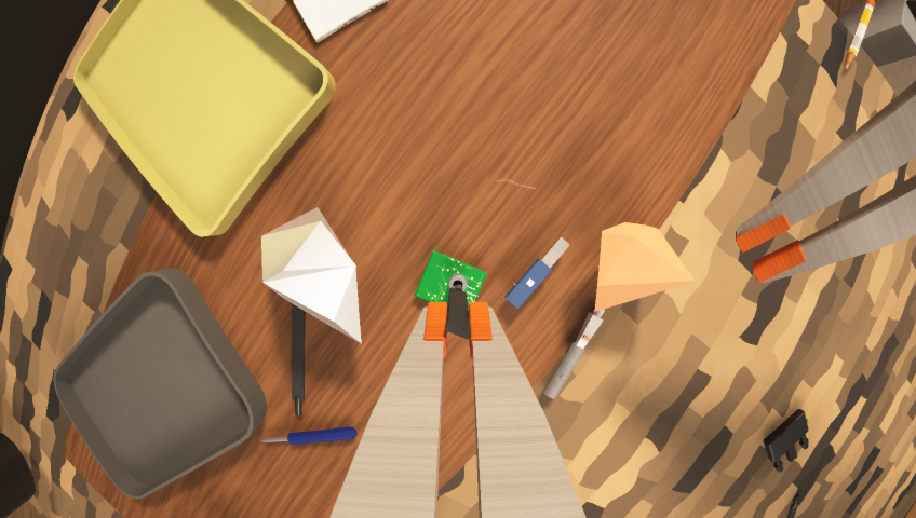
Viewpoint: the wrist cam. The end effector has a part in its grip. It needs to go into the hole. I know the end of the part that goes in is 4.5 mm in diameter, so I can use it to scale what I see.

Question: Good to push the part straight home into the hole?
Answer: Yes. It's lined up and straight, so guide it straight in.
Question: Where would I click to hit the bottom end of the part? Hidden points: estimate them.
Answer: (457, 288)
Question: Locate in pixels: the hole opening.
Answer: (457, 284)
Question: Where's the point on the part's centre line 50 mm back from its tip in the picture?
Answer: (457, 311)
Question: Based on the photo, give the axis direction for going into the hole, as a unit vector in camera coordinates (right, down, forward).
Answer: [0.00, -0.10, 0.99]
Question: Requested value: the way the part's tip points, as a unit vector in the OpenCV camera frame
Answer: [0.00, -0.10, 0.99]
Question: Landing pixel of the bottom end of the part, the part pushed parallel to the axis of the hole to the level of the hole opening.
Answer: (457, 284)
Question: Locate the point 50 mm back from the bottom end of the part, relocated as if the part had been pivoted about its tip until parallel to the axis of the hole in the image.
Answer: (457, 311)
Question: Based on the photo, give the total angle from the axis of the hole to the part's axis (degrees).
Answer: 0°
